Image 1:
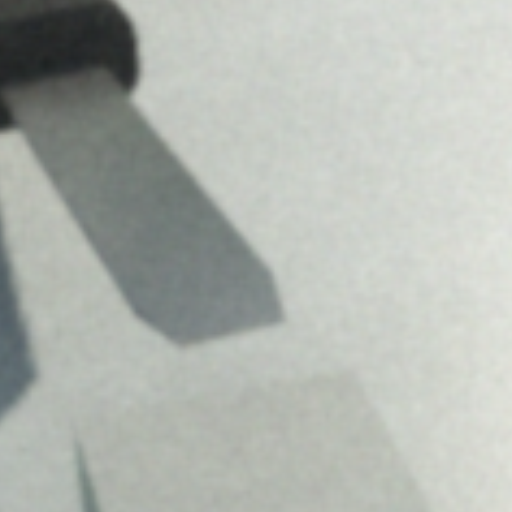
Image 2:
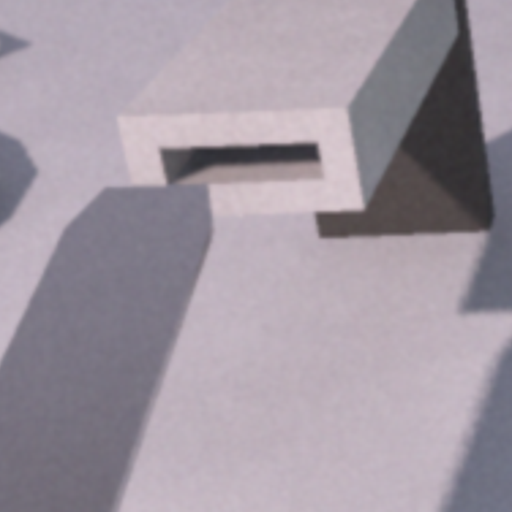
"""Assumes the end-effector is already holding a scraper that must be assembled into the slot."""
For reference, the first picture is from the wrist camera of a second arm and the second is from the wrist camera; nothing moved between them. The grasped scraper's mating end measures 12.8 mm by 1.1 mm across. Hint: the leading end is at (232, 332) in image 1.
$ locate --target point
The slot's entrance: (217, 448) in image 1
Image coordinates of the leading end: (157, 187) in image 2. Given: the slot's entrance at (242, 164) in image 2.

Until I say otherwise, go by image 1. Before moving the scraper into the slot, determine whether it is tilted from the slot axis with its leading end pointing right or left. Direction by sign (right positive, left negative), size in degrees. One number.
6

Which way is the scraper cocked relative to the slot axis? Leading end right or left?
Right

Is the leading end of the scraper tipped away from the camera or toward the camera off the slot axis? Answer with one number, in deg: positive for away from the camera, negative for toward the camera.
-6

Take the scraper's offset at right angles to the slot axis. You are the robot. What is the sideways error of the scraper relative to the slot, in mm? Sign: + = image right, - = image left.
+5 mm

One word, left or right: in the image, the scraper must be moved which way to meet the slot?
left

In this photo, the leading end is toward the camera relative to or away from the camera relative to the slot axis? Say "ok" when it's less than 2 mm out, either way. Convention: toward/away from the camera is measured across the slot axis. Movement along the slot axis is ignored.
ok

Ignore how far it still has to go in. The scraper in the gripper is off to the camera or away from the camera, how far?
To the camera, 1 mm.

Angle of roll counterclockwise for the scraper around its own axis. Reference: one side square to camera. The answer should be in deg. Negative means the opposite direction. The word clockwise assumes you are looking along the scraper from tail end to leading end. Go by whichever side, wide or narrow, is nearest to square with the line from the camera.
26
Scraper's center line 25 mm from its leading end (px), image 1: (153, 223)
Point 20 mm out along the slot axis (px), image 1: (163, 314)
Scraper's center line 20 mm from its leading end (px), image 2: (112, 297)
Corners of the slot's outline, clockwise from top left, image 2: (158, 148), (318, 141), (324, 179), (166, 186)
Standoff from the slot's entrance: 12 mm
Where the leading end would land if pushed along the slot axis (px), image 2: (193, 144)
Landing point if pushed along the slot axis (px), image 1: (270, 415)
